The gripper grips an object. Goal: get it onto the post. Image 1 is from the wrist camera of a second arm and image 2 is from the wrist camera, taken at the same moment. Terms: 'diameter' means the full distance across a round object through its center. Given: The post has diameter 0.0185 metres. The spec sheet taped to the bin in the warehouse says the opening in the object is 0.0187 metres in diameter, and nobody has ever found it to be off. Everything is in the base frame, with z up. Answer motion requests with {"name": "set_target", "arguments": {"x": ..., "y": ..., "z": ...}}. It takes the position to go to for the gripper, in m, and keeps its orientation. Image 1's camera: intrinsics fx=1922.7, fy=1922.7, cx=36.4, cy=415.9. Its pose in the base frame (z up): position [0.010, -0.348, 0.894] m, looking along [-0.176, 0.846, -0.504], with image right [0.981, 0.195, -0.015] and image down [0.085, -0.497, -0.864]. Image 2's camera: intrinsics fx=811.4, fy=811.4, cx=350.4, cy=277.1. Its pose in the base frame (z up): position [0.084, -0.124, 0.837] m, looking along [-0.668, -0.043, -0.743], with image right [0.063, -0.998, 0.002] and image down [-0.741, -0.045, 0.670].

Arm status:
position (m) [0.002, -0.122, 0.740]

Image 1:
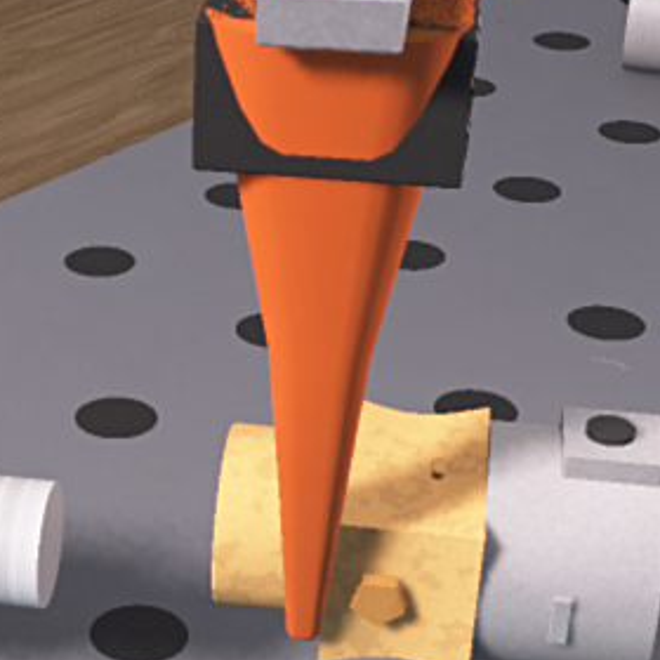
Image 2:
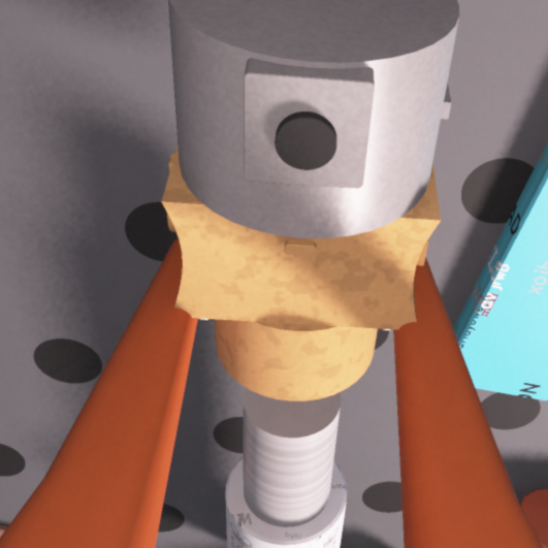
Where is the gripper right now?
[0.002, -0.122, 0.740]
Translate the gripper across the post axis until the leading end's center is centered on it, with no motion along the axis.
{"name": "set_target", "arguments": {"x": 0.002, "y": -0.122, "z": 0.731}}
